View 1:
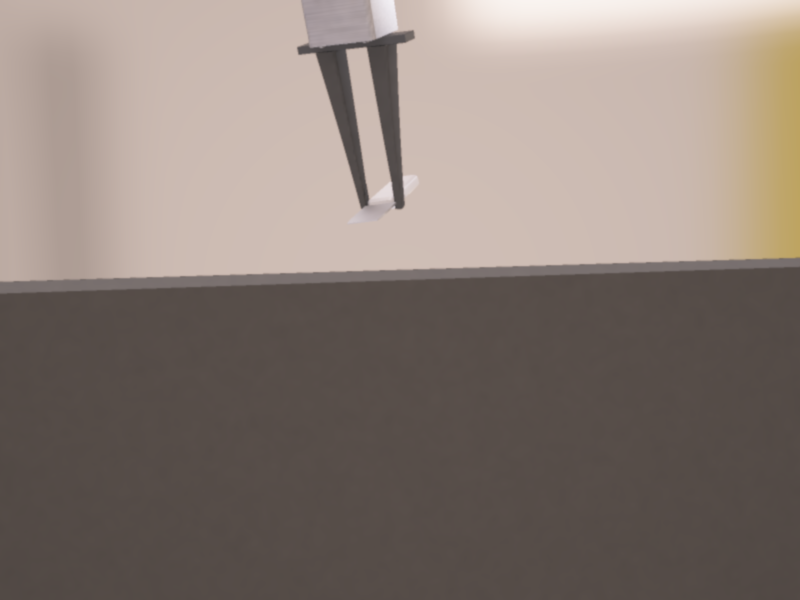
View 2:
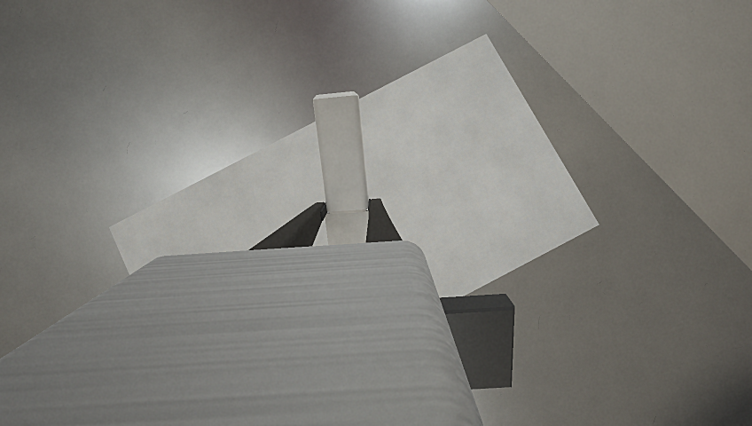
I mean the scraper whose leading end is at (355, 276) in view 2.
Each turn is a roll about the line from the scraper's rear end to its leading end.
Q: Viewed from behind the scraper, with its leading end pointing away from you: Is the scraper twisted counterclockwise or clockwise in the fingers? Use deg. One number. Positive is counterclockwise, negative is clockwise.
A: -6

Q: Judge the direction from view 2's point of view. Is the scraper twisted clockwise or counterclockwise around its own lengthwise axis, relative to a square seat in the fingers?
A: Clockwise

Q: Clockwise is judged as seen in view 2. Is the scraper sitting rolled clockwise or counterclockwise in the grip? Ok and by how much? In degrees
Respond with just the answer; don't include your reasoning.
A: Clockwise, 6°

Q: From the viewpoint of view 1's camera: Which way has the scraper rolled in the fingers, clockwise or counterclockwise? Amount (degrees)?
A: Counterclockwise, 6°
